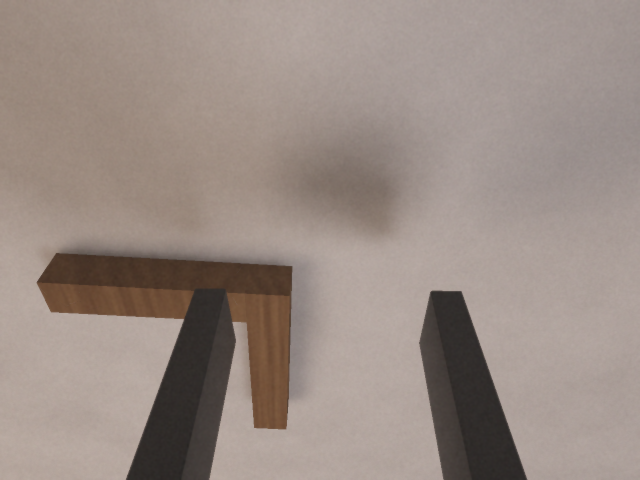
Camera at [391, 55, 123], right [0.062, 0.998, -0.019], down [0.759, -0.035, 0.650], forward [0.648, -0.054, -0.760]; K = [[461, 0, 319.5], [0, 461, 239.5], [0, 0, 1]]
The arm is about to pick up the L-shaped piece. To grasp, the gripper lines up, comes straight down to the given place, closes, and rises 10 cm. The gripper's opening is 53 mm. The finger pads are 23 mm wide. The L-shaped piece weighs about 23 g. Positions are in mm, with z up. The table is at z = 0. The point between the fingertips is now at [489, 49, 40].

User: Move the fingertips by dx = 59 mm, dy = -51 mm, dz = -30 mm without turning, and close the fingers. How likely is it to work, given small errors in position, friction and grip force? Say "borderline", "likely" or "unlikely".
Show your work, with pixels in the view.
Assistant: Open fingertips: [148, 355] and [275, 357]
Their height above the table: 10 mm
Way in: a finger hits the L-shaped piece at [288, 350].
Answer: unlikely
